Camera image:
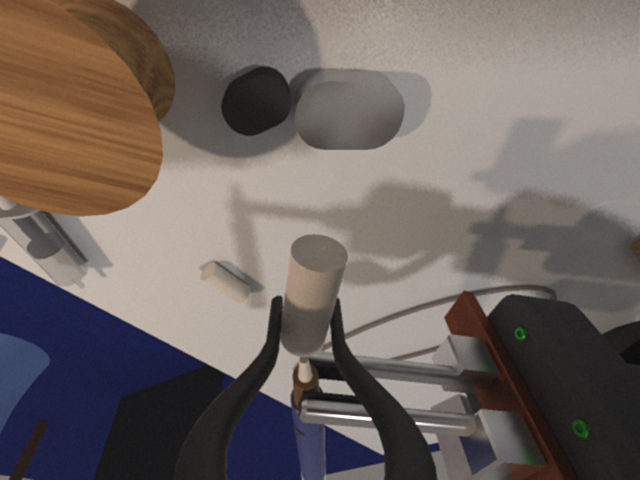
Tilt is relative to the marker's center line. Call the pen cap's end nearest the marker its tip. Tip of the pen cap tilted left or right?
Left
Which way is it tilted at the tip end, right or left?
left
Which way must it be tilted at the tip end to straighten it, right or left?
right
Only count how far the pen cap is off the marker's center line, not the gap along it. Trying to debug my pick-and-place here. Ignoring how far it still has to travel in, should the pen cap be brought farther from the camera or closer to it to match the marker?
Closer
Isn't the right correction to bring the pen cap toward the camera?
Yes
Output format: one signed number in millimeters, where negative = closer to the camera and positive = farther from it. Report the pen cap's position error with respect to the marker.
1.7
